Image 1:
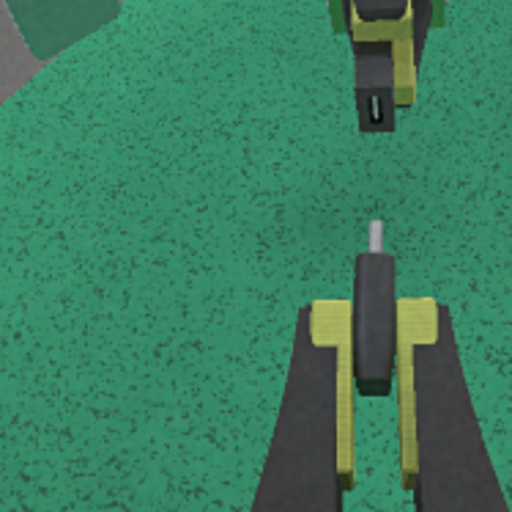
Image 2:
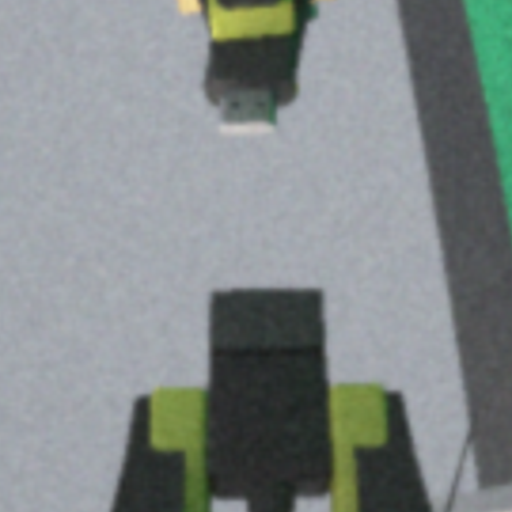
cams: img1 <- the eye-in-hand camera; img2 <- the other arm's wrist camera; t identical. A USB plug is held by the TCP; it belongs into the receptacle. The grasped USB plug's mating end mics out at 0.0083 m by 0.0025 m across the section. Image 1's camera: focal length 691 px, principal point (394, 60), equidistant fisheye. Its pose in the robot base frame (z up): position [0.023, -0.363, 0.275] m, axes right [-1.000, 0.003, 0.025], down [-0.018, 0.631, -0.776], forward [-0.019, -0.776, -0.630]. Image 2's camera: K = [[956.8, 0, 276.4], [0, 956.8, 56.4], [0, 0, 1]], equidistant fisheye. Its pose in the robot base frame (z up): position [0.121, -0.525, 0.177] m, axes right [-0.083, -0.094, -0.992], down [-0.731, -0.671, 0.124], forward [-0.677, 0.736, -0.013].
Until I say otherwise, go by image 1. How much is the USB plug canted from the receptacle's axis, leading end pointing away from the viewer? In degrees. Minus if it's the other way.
-4
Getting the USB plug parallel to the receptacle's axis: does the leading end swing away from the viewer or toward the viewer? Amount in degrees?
away, 4°
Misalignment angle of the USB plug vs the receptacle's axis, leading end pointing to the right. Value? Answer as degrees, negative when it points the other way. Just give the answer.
1
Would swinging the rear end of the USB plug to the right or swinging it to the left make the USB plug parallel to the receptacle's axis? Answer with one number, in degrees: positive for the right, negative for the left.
1
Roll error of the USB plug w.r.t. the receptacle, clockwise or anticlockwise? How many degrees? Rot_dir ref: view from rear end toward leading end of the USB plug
clockwise, 4°
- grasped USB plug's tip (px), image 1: (376, 231)
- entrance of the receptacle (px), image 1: (375, 110)
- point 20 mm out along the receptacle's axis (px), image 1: (376, 192)
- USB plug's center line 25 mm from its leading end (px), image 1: (373, 374)
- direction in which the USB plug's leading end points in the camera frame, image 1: [0.00, -0.74, 0.68]
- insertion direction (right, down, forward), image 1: [-0.02, -0.68, 0.73]
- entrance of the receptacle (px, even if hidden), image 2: (266, 306)
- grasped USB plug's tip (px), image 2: (246, 129)
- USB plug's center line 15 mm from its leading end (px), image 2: (253, 56)
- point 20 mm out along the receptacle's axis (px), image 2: (264, 181)
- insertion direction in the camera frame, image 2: [0.02, 0.66, -0.75]
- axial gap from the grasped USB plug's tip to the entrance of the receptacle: 29.9 mm
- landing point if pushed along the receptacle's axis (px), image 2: (246, 306)
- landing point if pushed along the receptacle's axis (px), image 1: (374, 102)
